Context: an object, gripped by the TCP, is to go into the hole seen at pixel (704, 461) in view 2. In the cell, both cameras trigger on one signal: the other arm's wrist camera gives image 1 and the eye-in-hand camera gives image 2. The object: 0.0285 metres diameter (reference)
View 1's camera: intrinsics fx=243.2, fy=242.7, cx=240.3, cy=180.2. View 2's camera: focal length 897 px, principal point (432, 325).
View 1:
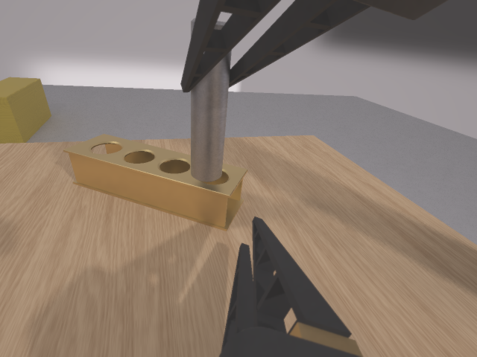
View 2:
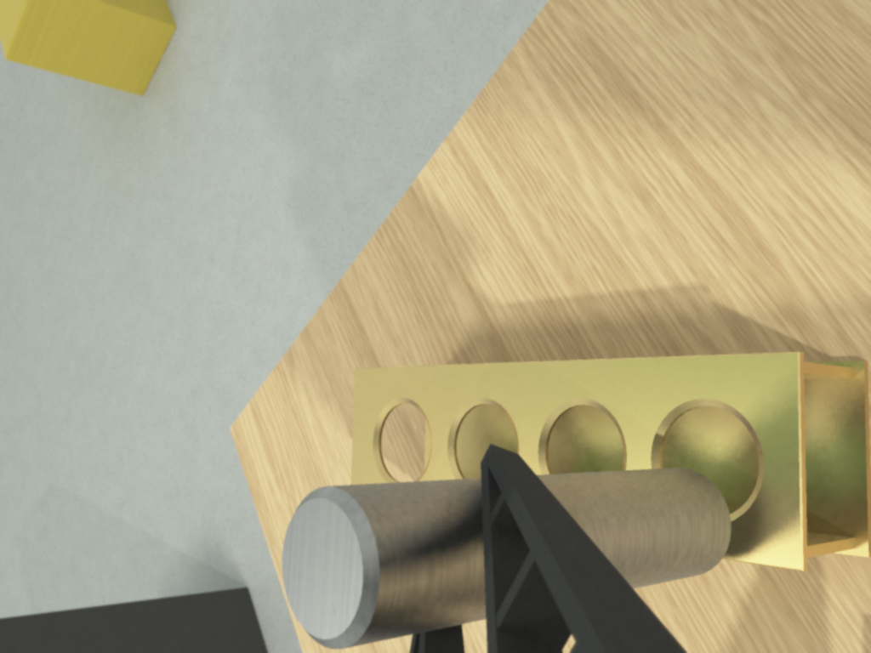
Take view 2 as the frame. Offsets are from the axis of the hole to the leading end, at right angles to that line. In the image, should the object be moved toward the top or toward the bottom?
Top
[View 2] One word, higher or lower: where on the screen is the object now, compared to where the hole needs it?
lower
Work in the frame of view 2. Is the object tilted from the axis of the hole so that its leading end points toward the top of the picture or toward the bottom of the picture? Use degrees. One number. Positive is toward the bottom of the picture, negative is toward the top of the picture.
-0.4
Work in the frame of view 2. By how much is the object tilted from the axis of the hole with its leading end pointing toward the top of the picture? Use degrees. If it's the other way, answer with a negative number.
0.4
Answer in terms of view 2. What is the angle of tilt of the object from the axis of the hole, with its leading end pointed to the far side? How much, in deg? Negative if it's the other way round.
0.4
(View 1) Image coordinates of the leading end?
(206, 174)
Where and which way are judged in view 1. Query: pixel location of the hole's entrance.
(213, 175)
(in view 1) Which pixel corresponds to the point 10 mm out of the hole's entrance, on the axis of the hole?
(213, 166)
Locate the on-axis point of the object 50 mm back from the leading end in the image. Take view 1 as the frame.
(208, 122)
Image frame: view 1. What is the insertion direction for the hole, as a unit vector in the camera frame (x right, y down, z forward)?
[-0.10, 0.85, 0.52]
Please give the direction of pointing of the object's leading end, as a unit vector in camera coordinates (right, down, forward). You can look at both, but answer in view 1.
[-0.11, 0.84, 0.52]
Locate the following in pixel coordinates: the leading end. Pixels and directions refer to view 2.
(686, 520)
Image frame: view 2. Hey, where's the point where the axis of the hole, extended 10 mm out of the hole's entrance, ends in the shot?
(684, 462)
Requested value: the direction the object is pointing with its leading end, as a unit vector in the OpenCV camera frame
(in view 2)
[0.73, 0.08, 0.68]
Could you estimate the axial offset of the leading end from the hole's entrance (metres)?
0.0084 m
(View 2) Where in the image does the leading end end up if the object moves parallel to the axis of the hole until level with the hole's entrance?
(702, 519)
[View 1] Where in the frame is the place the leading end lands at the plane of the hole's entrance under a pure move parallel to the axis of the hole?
(206, 182)
